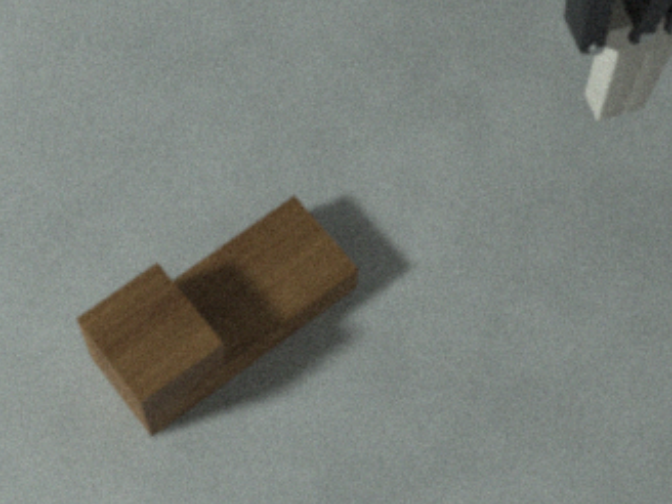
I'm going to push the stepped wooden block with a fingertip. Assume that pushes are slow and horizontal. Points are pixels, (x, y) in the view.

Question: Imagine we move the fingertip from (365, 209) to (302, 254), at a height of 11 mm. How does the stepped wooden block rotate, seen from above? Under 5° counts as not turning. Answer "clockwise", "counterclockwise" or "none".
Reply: none
